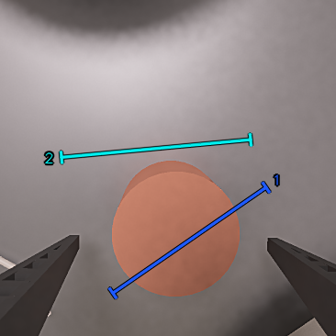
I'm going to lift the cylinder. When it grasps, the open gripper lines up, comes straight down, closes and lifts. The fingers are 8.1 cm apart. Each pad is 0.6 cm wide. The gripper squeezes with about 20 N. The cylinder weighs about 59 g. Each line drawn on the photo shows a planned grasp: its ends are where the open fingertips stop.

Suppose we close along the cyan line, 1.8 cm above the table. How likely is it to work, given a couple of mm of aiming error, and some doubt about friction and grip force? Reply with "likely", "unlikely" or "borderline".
unlikely
